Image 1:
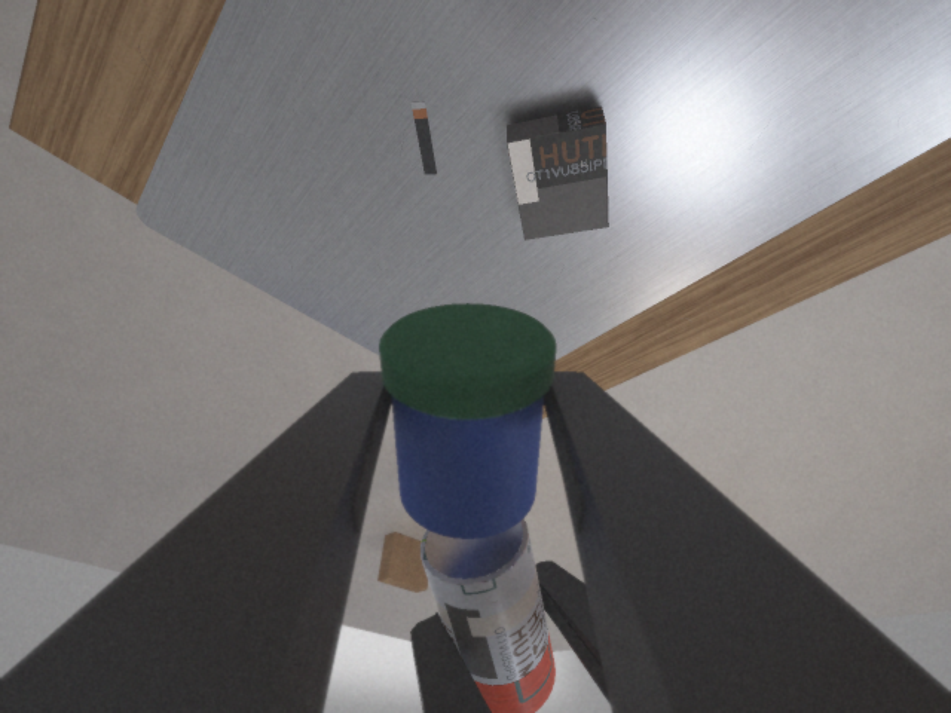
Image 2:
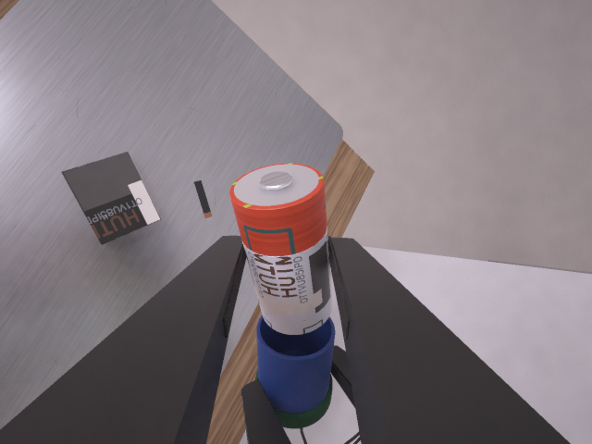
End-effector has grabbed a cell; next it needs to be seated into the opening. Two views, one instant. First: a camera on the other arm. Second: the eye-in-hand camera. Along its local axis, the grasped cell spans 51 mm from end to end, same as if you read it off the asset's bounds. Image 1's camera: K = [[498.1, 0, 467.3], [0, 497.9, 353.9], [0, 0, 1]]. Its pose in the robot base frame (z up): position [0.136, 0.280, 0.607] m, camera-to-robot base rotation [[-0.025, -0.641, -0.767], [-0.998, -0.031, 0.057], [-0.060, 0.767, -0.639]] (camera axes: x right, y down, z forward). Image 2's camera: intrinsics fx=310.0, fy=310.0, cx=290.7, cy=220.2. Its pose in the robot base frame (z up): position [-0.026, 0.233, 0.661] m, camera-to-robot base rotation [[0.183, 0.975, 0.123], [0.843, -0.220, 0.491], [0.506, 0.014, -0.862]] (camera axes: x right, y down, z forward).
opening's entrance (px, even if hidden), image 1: [467, 486]
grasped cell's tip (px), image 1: [473, 537]
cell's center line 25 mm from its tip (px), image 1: [492, 609]
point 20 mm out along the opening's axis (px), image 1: [467, 548]
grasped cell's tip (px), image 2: [296, 304]
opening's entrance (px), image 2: [295, 326]
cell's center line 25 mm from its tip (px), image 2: [288, 252]
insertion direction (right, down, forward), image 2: [-0.02, 0.90, 0.44]
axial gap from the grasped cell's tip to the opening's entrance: 0.014 m
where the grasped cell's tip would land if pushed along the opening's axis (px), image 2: [295, 332]
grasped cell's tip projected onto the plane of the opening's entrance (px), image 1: [473, 494]
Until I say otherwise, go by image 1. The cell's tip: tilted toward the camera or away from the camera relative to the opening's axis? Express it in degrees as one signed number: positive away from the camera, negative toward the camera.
3.4
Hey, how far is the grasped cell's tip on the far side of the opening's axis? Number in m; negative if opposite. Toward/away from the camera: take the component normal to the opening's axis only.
-0.002
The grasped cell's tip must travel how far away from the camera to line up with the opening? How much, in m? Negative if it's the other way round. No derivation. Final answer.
0.002
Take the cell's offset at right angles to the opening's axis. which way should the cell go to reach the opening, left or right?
left
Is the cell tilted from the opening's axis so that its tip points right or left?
left
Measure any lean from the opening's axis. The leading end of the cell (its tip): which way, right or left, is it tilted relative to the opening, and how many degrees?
Left, 11.4°
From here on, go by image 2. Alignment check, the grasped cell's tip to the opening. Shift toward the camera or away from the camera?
away
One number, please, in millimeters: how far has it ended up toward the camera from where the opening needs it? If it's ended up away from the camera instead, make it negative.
+3 mm
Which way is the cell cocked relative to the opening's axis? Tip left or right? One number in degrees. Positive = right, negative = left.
8.0
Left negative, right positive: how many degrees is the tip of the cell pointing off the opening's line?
8.0°
